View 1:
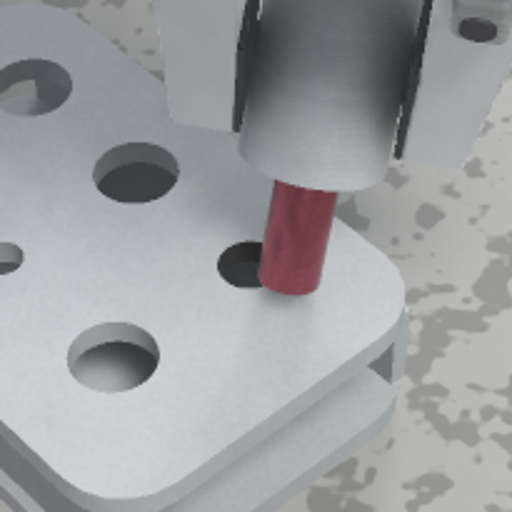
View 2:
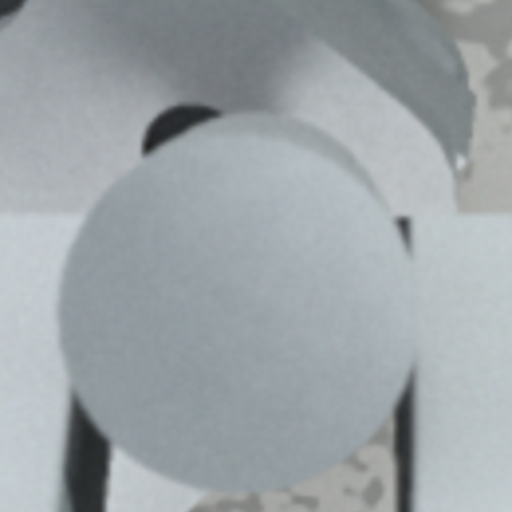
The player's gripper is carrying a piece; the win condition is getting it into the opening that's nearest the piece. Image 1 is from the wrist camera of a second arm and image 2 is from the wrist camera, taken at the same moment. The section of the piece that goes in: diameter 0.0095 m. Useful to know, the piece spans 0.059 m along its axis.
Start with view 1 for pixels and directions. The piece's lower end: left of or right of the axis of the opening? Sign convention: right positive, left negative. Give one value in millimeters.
5.8

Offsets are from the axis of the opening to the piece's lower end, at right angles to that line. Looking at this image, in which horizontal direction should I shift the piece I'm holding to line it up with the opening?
To the left.

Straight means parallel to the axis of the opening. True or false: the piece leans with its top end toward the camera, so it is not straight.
False

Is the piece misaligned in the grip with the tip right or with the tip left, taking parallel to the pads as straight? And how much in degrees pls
2° left

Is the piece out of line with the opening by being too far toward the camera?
Yes

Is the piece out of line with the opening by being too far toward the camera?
Yes

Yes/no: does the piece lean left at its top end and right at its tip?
no
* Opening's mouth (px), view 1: (249, 264)
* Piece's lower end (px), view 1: (287, 280)
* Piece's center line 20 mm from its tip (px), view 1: (312, 154)
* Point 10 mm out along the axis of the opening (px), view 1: (248, 217)
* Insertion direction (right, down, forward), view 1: [0.04, 0.54, 0.84]
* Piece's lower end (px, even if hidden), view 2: (262, 219)
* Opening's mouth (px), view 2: (194, 152)
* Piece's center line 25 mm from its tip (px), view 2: (254, 252)
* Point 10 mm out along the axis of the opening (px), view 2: (174, 201)
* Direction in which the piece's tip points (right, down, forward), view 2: [-0.03, -0.13, 0.99]
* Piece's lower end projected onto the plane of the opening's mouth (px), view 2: (267, 205)
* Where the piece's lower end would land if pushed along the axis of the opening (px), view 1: (287, 294)
